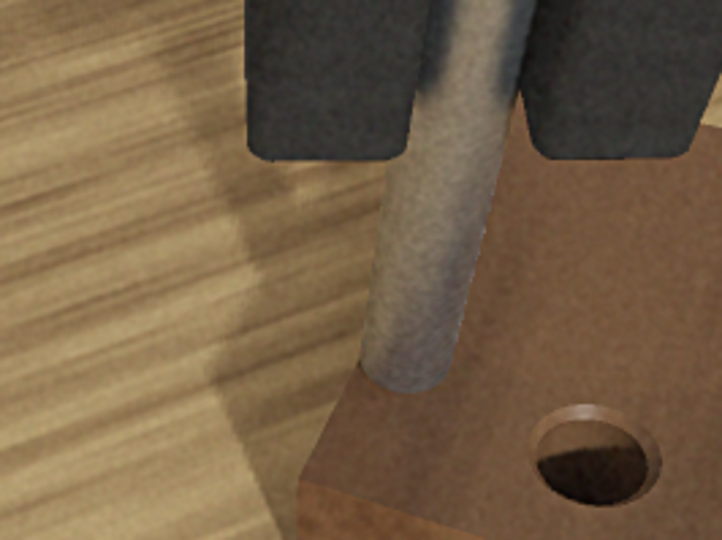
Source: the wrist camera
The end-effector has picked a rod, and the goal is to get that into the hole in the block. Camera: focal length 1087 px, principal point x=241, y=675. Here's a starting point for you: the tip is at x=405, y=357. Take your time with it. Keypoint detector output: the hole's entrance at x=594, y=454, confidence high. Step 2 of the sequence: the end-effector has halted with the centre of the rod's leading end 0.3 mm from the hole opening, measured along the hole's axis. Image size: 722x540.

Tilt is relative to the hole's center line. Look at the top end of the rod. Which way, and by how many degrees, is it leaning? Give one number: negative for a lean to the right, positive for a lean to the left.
-2°

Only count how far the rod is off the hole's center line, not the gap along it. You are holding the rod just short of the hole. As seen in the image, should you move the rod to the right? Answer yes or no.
Yes

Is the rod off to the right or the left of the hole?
It's off to the left.

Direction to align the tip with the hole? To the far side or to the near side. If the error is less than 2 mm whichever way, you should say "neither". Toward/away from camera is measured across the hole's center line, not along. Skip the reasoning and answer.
Near side

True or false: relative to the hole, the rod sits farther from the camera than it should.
True

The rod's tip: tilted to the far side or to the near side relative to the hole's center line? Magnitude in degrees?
Far side, 1°

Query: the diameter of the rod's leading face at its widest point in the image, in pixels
91 px

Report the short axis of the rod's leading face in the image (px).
69 px

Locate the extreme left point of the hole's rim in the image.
x=538, y=442

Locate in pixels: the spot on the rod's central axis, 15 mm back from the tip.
x=438, y=189

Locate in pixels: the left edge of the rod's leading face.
x=360, y=347

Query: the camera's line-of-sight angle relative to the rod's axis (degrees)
44°

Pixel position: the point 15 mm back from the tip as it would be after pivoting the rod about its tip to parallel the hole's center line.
x=429, y=184

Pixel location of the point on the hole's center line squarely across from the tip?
x=595, y=451
